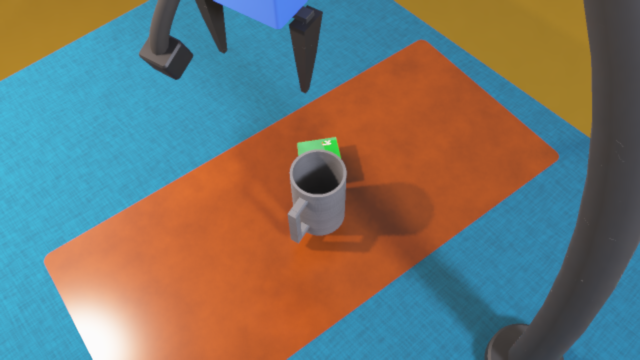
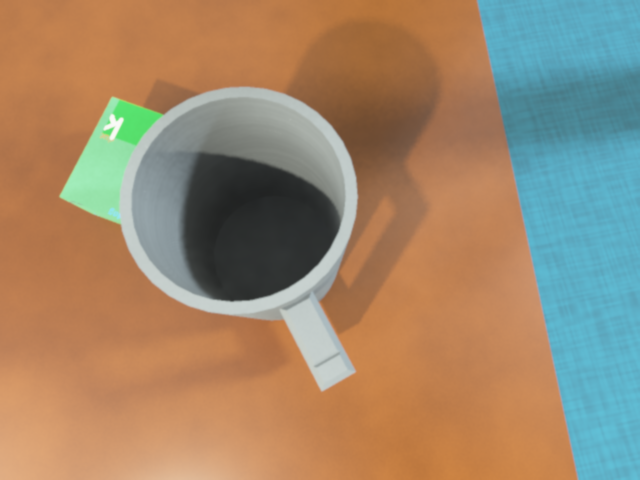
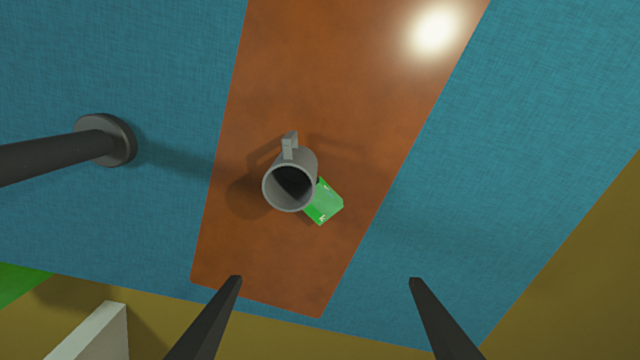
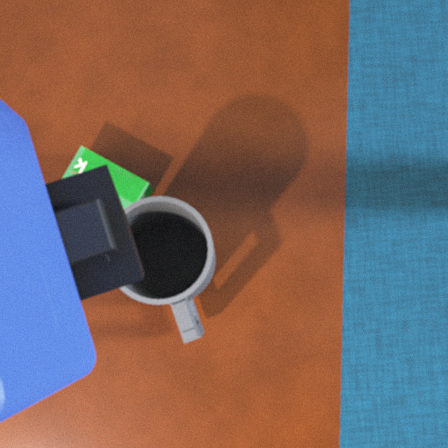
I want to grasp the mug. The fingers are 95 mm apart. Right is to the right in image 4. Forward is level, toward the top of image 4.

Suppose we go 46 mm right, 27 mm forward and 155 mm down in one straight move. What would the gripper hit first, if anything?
Nothing
